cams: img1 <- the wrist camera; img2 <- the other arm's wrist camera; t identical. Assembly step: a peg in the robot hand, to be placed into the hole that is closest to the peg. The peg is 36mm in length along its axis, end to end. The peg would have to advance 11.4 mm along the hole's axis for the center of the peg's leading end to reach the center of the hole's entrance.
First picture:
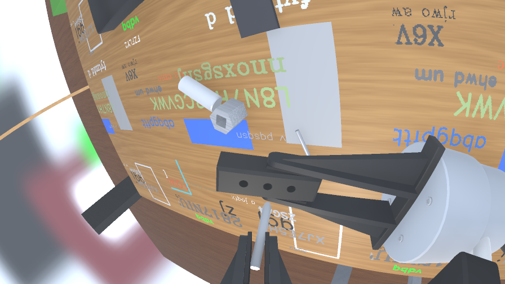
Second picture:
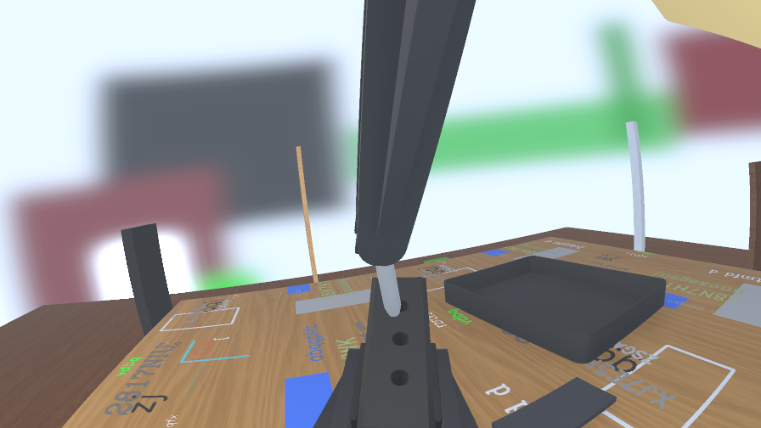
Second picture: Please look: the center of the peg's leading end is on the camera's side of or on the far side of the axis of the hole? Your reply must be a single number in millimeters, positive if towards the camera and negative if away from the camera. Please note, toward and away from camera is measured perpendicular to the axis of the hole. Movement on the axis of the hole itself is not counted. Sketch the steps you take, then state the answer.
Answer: The second picture: tip at [394, 313], hole at [400, 338]
The first picture: tip at [267, 203], hole at [267, 186]
Let g be the gap along the axis, d the offset away from the second picture's camera, and s the offset to the right in the second picture
s ≈ -1.6 mm
In the second picture it looks 6.8 mm out along the axis: 0.62 g + 0.78 d + 0.01 s = 6.8
In the first picture it looks 0.1 mm across the axis (right is positive): -0.99 d + 0.13 s = 0.1
Solving: g = 11.4 mm, d = -0.3 mm
Answer: 0.3

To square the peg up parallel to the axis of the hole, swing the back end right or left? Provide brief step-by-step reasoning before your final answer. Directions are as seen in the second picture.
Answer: Tip at [394, 313]
10 mm back along its center line: [388, 282]
If it were straight, that would be at [393, 285]
The difference has a component of 5.5 px left
At about 4.06 px/mm, that's 5.5 / 4.06 = 1.4 mm
Its back end leans asin(1.4 / 10) = 8° that way, so its tip points right
Answer: right

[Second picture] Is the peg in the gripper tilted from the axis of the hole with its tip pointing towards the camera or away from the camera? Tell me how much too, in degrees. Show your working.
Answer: Tip at [394, 313]
10 mm back along its center line: [388, 282]
If it were straight, that would be at [393, 285]
The difference has a component of 3.7 px away from the camera
At about 2.73 px/mm, that's 3.7 / 2.73 = 1.4 mm
Its back end leans asin(1.4 / 10) = 8° that way, so its tip points towards the camera
Answer: towards, 8°
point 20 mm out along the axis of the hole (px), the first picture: [267, 214]
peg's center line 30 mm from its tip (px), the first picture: [257, 256]
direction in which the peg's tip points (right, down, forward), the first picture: [0.20, -0.61, 0.77]
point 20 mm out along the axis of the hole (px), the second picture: [400, 288]
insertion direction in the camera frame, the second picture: [0.04, 0.86, 0.51]
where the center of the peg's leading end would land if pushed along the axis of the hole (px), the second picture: [394, 339]
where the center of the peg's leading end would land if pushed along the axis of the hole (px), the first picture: [267, 188]

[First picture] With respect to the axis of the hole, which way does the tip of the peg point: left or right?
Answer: right

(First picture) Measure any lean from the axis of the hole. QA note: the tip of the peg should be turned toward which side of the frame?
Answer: Left
